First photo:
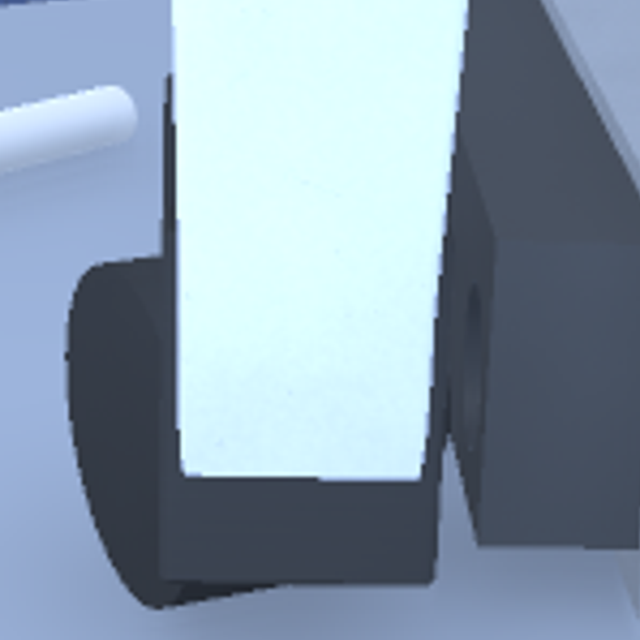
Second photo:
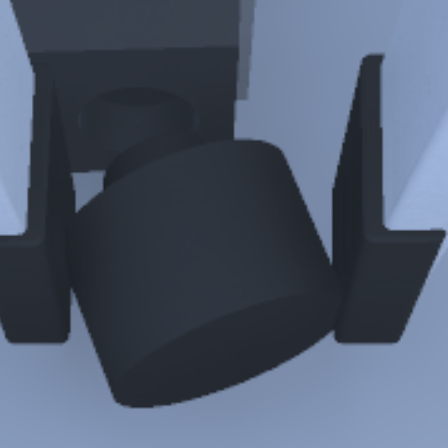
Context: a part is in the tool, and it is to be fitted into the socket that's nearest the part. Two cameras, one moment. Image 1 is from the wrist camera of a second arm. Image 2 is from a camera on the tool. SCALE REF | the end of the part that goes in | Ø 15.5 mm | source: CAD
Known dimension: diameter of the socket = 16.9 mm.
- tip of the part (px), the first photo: (418, 389)
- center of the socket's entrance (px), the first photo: (472, 366)
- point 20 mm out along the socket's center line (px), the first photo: (268, 361)
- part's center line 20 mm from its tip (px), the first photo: (228, 421)
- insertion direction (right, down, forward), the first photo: [1.00, 0.01, 0.09]
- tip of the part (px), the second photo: (152, 162)
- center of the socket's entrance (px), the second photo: (137, 121)
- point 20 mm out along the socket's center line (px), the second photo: (133, 252)
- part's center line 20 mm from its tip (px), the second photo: (202, 287)
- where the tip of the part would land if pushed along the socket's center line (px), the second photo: (153, 128)
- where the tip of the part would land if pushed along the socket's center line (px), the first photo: (473, 390)
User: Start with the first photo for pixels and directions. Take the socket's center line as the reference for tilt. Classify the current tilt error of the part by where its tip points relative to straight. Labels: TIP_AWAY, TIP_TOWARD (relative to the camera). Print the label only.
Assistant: TIP_AWAY
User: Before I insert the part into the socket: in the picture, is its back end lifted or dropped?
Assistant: Dropped
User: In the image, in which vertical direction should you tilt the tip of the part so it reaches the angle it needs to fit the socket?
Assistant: Down
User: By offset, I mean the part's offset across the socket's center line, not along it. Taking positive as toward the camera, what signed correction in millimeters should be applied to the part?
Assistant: -1.5 mm
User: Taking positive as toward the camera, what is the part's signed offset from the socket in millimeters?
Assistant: +1.5 mm
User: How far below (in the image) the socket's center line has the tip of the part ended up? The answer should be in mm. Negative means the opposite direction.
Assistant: 2.4
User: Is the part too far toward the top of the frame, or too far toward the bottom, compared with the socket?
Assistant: Too far toward the bottom
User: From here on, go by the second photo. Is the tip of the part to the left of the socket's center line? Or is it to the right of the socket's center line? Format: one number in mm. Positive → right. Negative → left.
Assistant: 2.3
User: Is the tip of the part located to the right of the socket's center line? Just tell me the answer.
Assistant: yes
